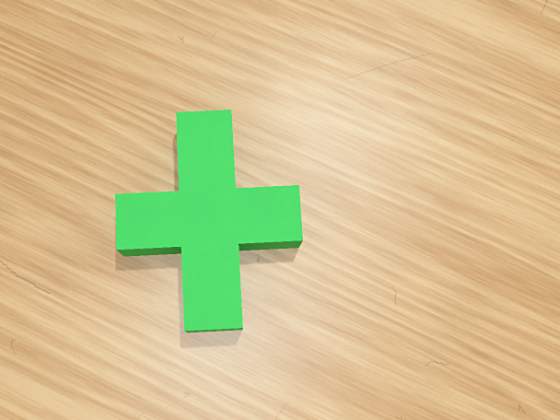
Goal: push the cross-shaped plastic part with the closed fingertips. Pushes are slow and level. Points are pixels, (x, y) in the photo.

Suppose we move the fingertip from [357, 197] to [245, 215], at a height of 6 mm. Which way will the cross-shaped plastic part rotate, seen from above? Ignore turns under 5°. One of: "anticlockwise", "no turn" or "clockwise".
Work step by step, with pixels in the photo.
In the photo, it goes mostly left.
The center of mass is at [209, 221].
The push's line passes through the center of mass.
Pushing left, through the center of mass, slides it with almost no turn.
Answer: no turn
